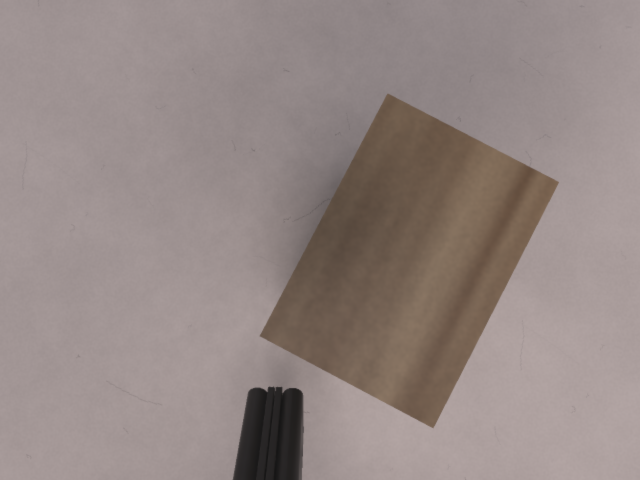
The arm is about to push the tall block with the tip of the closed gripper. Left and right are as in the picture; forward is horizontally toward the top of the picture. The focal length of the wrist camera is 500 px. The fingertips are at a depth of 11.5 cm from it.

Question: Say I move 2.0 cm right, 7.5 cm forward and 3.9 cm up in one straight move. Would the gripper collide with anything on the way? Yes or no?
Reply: Yes

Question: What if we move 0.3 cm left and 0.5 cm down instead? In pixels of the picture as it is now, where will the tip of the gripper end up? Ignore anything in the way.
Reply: [263, 405]

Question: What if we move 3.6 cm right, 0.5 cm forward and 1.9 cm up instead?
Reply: [457, 414]
